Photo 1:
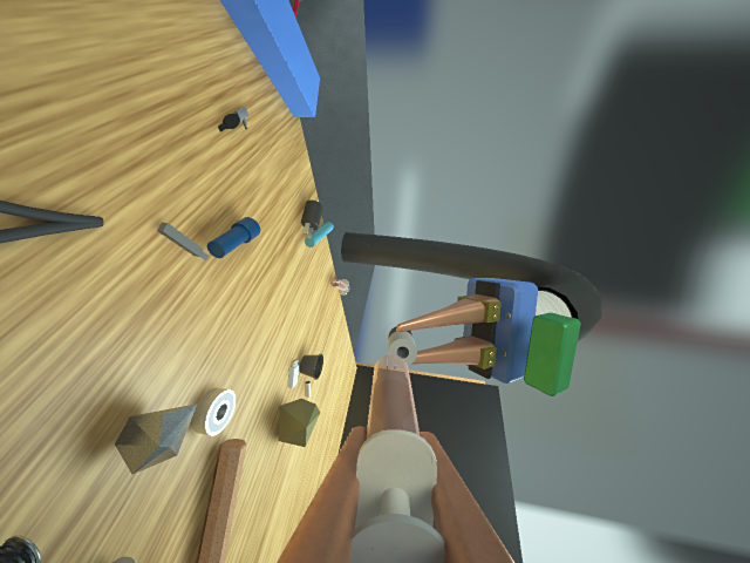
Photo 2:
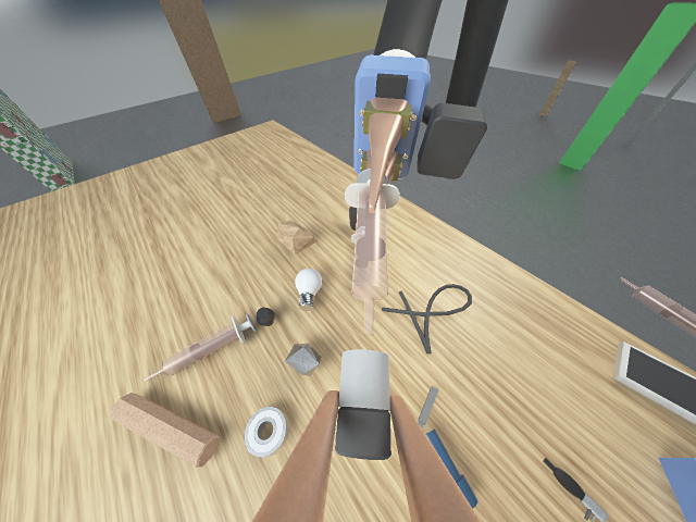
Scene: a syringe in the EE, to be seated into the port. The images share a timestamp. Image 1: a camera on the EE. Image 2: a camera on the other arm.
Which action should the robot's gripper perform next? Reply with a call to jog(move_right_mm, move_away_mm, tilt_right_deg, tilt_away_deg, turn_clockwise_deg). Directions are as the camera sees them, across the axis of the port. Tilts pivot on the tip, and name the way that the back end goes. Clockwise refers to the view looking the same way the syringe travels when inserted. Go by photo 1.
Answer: jog(8.0, 3.1, 0, 0, 0)
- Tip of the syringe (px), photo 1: (390, 355)
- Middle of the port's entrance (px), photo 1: (402, 352)
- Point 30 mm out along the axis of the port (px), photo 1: (406, 372)
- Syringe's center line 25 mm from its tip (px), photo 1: (391, 374)
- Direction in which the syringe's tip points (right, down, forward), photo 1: [0.05, -0.11, 0.99]
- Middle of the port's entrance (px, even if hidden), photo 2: (365, 355)
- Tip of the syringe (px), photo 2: (369, 334)
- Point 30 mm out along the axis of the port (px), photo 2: (367, 290)
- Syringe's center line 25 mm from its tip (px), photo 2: (370, 287)
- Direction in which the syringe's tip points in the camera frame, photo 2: [-0.07, 0.83, -0.55]
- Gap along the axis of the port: 11.3 mm
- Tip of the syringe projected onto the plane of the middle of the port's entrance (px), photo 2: (368, 359)
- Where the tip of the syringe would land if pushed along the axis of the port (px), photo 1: (390, 349)
